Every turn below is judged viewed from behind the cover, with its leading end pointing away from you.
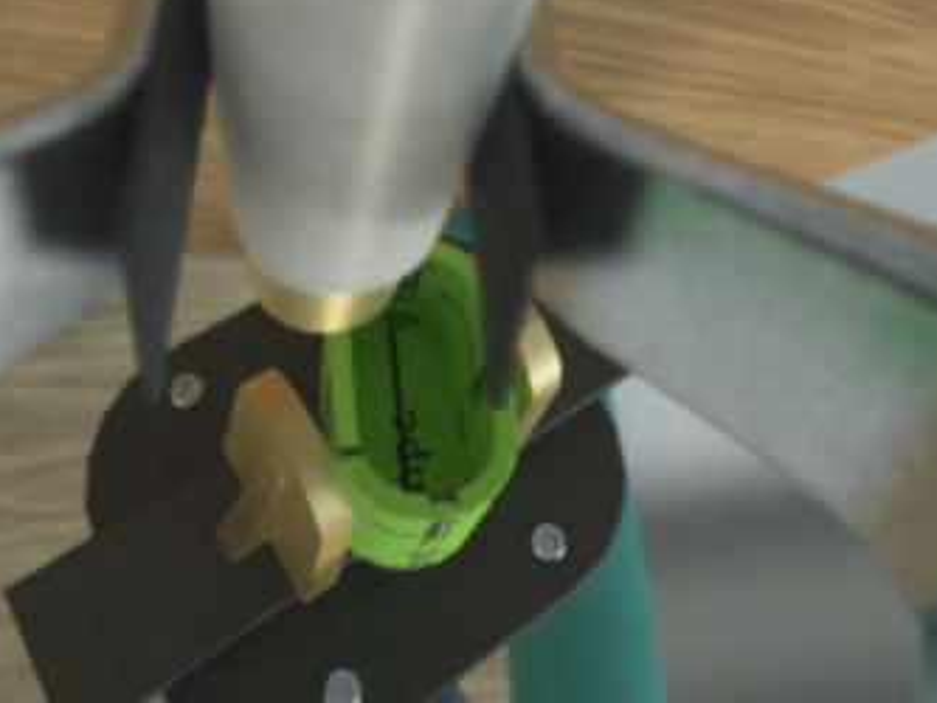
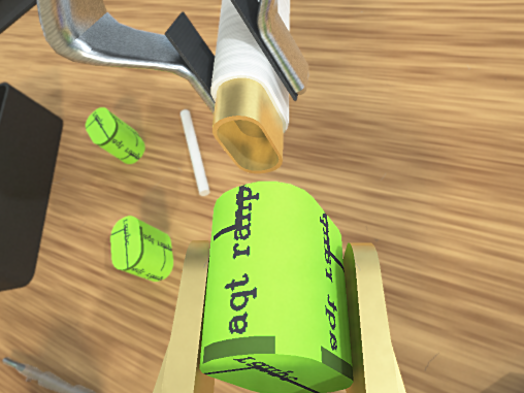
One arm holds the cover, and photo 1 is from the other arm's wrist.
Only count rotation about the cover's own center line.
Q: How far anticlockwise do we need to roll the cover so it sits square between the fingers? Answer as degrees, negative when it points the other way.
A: -27
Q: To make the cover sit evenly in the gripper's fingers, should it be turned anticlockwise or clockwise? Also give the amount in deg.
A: 27° clockwise
